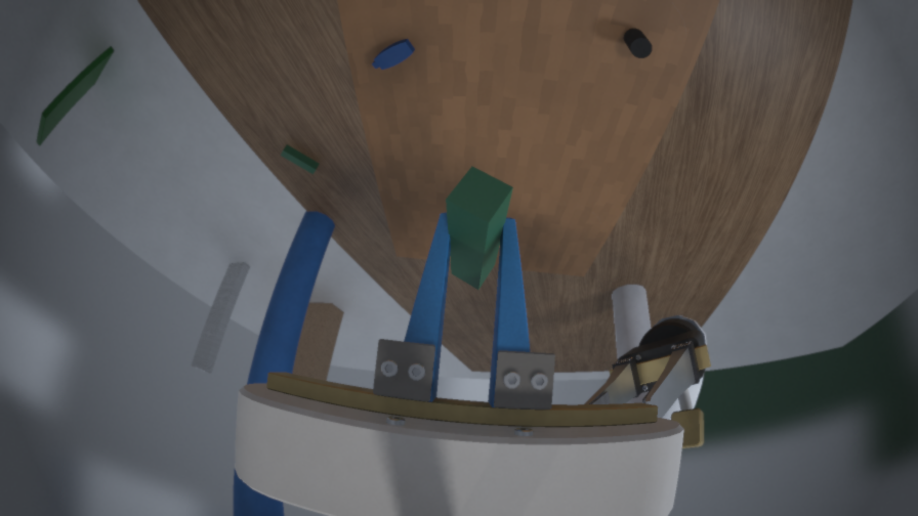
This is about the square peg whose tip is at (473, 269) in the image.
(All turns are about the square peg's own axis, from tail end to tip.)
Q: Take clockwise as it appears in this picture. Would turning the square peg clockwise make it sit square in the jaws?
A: no
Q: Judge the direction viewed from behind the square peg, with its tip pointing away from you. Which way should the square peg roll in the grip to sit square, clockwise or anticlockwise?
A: anticlockwise
